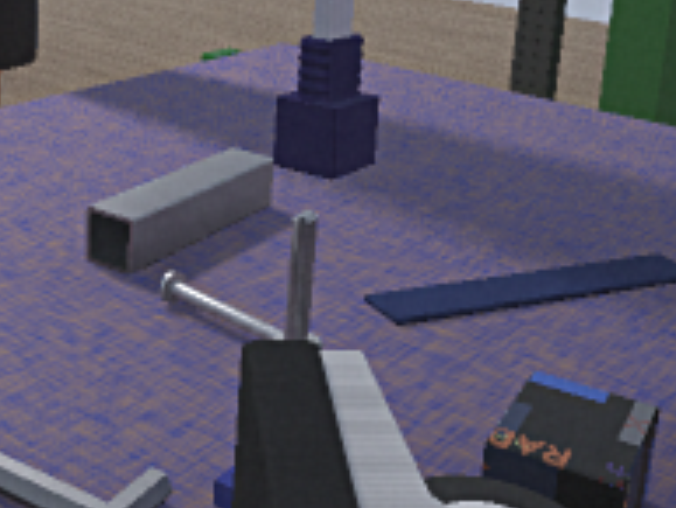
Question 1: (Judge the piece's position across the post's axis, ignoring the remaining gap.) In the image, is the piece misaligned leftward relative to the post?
No

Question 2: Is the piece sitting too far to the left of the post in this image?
No

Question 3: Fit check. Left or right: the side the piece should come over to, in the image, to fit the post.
Left
